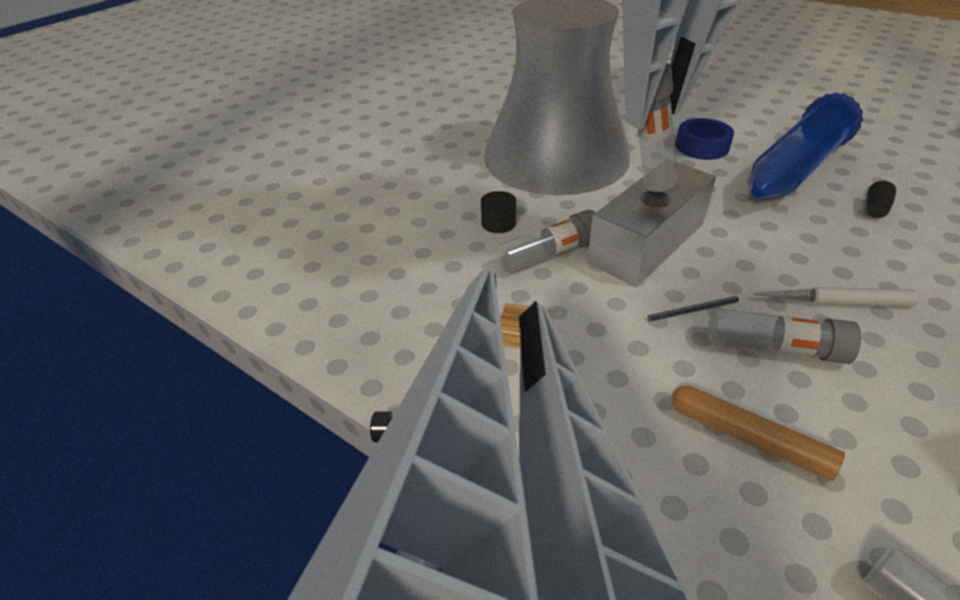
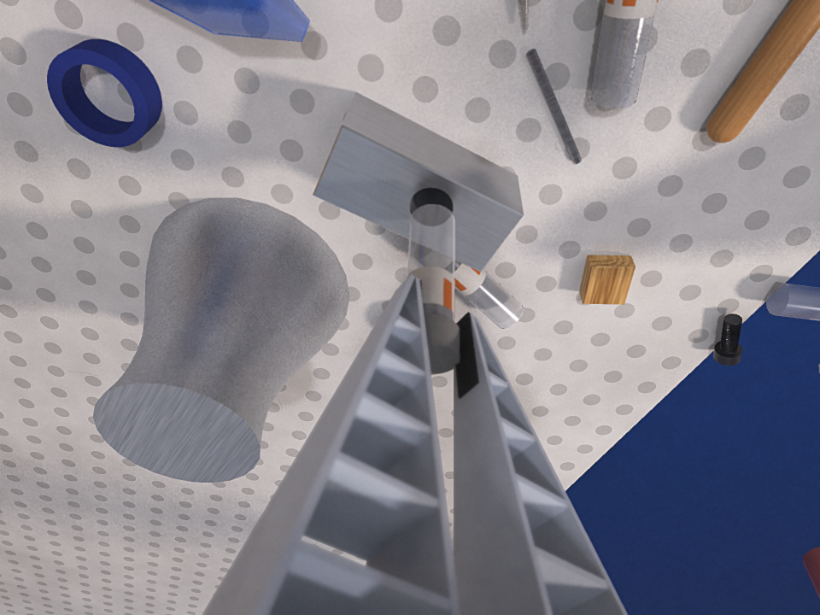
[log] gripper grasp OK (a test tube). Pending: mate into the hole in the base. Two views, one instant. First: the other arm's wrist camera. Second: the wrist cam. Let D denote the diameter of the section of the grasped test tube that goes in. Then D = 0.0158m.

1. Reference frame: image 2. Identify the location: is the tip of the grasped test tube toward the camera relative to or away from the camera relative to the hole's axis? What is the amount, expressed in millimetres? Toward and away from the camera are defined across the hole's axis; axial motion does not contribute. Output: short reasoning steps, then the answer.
Image 2: tip at (432, 218), hole at (431, 207)
Image 1: tip at (660, 184), hole at (655, 198)
Let g be the gap along the axis, d the offset away from image 2's camera, and s the offset to the right in image 2
s ≈ 0.8 mm
In image 2 it looks 3.8 mm out along the axis: 0.5 g + 0.86 d = 3.8
In image 1 it looks 7.4 mm out along the axis: 0.85 g + 0.01 d - 0.52 s = 7.4
Solving: g = 9.2 mm, d = -0.9 mm
So: toward, 0.9 mm
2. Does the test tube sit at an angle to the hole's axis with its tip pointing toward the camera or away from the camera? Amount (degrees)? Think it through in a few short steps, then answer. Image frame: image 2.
Tip at (432, 218)
50 mm back along its center line: (428, 337)
If it were straight, that would be at (424, 309)
The difference has a component of 31.4 px away from the camera
At about 2.47 px/mm, that's 31.4 / 2.47 = 12.7 mm
Its back end leans asin(12.7 / 50) = 15° that way, so its tip points toward the camera
So: toward, 15 deg
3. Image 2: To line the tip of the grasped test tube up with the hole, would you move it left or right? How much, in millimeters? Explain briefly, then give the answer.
Tip at (432, 218), hole at (431, 207)
Gap along the axis ≈ 9.2 mm
Pushed straight in, it lands at (433, 205)
Its miss has a component of 2.2 px right
Scale that way ≈ 2.69 px/mm
Offset = 2.2 / 2.69 = 0.8 mm
So: left, 0.8 mm
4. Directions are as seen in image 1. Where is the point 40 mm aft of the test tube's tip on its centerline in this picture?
(652, 109)
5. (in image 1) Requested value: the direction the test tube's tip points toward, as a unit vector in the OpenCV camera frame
[0.28, 0.73, 0.62]
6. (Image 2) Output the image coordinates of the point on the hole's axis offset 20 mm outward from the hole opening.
(428, 237)
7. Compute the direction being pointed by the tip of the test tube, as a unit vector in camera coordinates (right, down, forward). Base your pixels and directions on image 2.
[0.04, -0.83, 0.56]
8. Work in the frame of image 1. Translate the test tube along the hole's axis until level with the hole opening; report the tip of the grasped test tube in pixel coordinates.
(657, 200)
